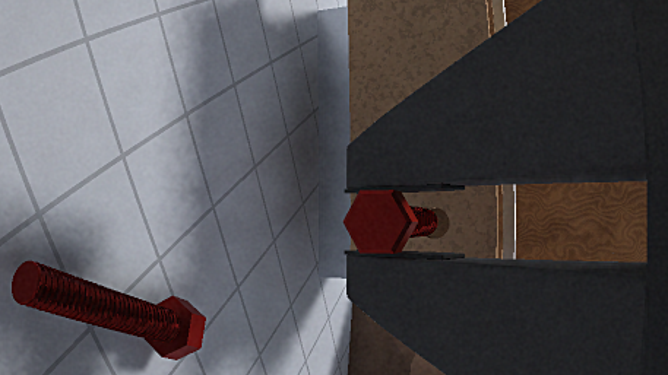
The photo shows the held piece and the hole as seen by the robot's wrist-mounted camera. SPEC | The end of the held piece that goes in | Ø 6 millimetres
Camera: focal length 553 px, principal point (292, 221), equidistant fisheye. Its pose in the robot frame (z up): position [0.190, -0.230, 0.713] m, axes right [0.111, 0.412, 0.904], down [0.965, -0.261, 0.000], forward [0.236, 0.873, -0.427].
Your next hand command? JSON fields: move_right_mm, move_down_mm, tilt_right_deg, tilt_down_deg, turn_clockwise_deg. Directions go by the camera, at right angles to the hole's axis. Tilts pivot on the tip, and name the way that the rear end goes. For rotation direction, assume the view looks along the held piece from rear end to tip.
{"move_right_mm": 0.0, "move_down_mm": 0.3, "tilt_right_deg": 0, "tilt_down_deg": 0, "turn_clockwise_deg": 0}
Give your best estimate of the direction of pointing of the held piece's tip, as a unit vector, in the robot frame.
[0.26, 0.97, 0.00]
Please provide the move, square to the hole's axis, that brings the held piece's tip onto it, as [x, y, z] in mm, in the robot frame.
[0.3, -0.1, 0.0]
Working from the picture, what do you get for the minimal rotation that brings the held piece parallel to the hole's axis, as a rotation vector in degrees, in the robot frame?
[0, 0, 0]
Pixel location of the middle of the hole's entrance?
(434, 223)
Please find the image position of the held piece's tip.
(424, 221)
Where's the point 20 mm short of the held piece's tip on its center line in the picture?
(402, 221)
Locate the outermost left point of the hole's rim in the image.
(418, 223)
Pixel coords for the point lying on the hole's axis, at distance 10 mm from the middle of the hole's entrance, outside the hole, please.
(425, 223)
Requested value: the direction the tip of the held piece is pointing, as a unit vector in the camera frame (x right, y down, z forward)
[0.43, 0.00, 0.90]
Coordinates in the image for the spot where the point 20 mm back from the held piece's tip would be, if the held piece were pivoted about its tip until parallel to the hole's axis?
(401, 221)
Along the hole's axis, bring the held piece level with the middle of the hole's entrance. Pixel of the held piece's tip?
(434, 221)
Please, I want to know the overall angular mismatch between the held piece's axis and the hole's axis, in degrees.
0.0°
